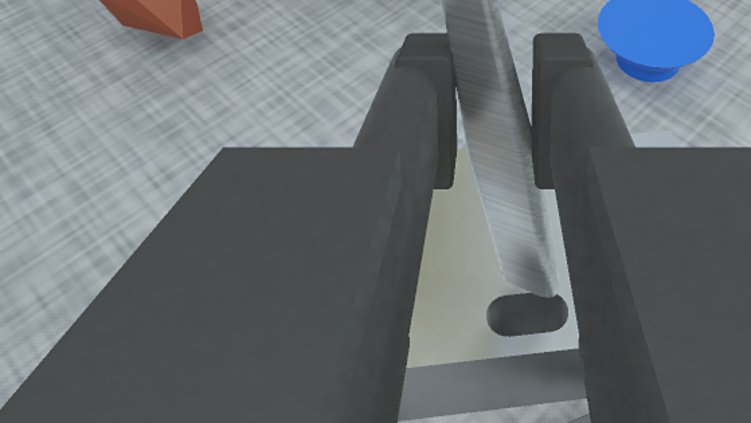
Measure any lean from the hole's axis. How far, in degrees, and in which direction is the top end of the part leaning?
7° to the left
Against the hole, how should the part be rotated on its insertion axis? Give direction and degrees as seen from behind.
Anticlockwise 33°
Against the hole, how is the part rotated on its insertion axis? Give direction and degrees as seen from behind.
Clockwise 33°
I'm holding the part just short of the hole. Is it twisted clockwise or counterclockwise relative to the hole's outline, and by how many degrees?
Clockwise, 33 degrees.
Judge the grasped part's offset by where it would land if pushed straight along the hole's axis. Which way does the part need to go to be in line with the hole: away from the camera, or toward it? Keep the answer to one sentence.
It needs to go toward the camera.
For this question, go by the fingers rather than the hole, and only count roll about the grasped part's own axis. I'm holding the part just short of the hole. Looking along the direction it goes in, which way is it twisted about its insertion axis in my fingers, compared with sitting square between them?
Clockwise
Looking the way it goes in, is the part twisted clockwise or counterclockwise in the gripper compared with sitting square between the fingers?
It's twisted clockwise in the gripper.
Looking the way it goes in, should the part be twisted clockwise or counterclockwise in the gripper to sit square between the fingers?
It should be twisted counterclockwise in the gripper.
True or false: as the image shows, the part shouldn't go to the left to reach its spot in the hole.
False
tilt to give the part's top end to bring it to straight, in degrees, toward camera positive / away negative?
-4°
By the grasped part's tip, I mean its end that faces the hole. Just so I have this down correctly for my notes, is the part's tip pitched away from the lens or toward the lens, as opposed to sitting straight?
Away
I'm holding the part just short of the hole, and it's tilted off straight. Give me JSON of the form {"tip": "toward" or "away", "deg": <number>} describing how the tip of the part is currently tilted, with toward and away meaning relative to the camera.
{"tip": "away", "deg": 4}
